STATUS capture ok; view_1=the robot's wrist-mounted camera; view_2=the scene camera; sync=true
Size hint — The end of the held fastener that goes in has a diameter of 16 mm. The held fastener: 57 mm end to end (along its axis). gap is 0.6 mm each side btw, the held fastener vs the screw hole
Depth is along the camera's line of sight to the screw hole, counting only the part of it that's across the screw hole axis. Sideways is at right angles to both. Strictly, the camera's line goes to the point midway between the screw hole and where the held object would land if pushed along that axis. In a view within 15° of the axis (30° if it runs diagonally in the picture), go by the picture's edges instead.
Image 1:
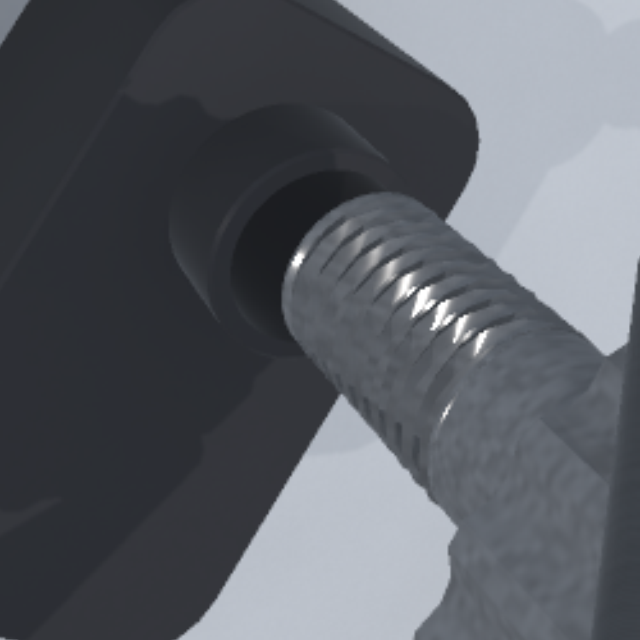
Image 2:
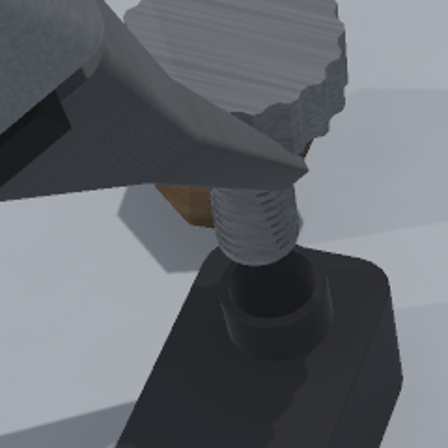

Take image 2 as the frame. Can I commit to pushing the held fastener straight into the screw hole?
Not yet. Swing the held fastener's back end 3° to the left, pivoting on its leading end. Move the held fastener 1 mm to the right and 4 mm nearer to the camera. Then slide it straight in.
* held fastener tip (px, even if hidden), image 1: [363, 273]
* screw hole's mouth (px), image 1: [320, 256]
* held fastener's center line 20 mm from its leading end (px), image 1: [484, 392]
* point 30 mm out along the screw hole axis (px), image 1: [470, 428]
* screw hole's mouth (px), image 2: [272, 282]
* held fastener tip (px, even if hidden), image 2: [258, 235]
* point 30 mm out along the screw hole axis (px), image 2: [251, 187]
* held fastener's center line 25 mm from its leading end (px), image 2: [247, 152]
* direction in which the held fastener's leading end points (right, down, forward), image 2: [-0.10, 0.63, 0.77]
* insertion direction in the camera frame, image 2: [-0.04, 0.63, 0.77]
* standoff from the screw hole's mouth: 11 mm
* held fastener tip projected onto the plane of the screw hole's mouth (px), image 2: [265, 269]
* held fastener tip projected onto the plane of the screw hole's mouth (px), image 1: [315, 220]

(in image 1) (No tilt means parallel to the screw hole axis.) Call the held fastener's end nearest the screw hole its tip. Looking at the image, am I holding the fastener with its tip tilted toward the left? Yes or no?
Yes
